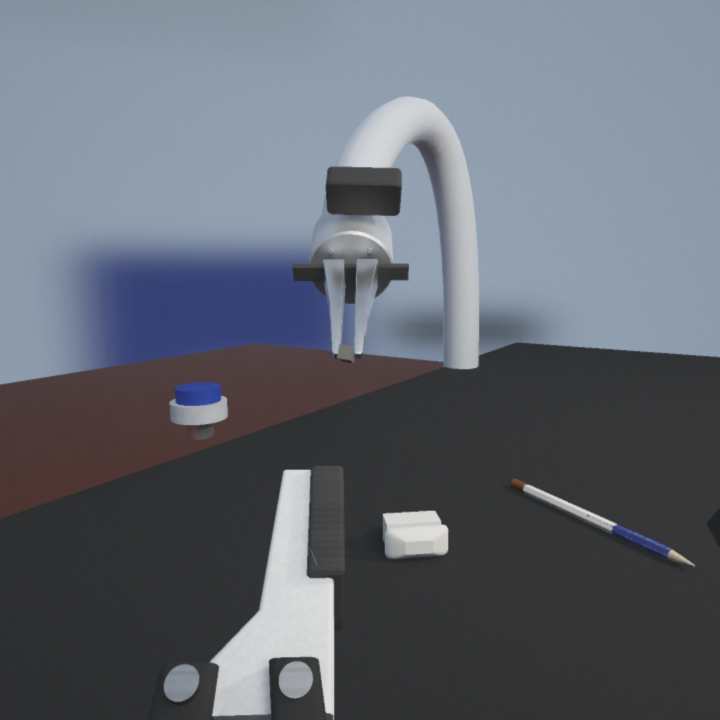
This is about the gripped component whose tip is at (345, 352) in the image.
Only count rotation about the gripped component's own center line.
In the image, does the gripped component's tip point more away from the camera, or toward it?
Toward

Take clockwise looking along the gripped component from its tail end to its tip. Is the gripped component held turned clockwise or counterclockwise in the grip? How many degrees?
Counterclockwise, 10 degrees
